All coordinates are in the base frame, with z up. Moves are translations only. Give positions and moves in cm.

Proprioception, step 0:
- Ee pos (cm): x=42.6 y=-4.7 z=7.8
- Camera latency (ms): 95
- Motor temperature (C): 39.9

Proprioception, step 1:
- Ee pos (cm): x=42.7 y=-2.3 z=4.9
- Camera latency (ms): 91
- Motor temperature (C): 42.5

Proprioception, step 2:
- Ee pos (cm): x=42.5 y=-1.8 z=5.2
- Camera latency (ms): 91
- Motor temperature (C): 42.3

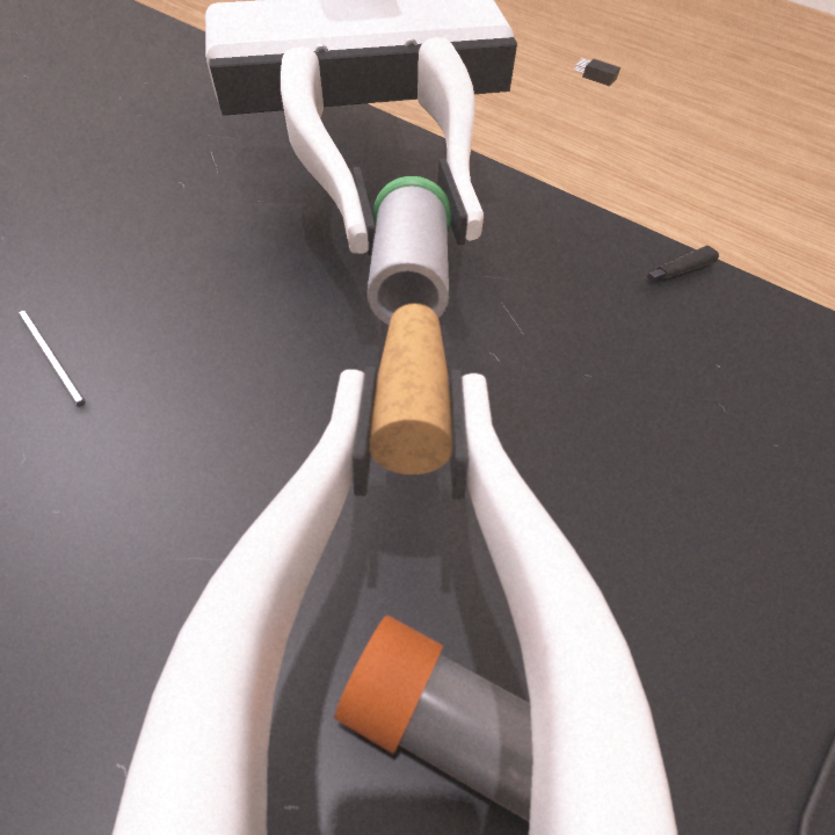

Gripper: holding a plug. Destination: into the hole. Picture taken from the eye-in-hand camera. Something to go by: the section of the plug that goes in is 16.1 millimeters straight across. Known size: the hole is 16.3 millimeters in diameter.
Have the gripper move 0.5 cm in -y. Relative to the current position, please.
x=0.0 y=-0.5 z=0.0

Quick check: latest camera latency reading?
91 ms

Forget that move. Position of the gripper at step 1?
x=42.7 y=-2.3 z=4.9
